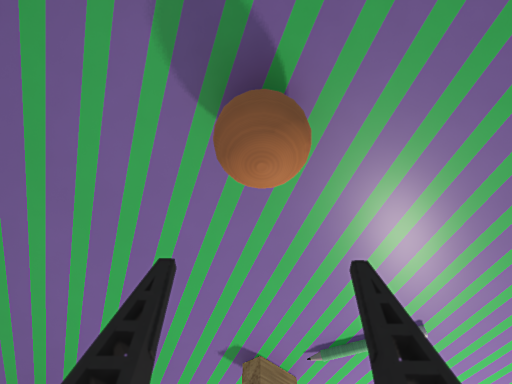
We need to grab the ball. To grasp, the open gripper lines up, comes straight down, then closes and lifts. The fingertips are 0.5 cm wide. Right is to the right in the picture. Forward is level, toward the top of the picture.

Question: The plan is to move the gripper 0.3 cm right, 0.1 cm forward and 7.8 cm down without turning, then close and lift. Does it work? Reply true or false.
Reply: true

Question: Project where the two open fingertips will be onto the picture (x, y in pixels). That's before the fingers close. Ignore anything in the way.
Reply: (211, 145) and (329, 146)
